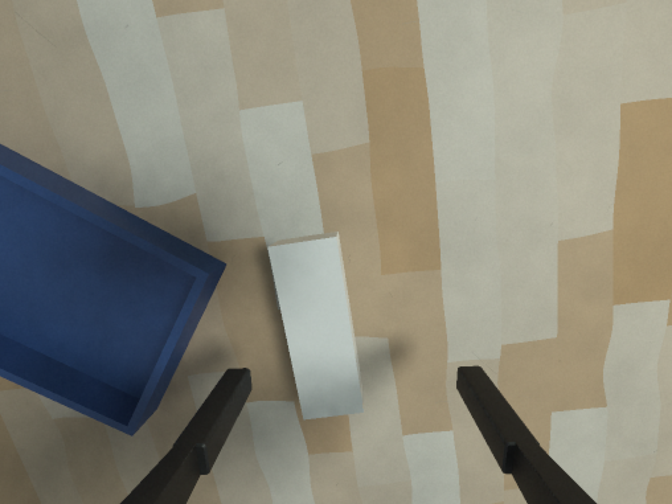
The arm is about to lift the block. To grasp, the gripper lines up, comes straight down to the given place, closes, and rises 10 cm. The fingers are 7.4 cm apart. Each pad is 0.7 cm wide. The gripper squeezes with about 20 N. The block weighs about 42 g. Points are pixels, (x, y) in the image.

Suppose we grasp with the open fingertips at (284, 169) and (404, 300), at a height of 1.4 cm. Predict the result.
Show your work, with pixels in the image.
Way in: clear.
The fingers overlap it by 0.7 cm from their tips.
They only catch its edge, so the first finger pushes it aside.
Answer: A finger catches its edge, and pushes it aside.
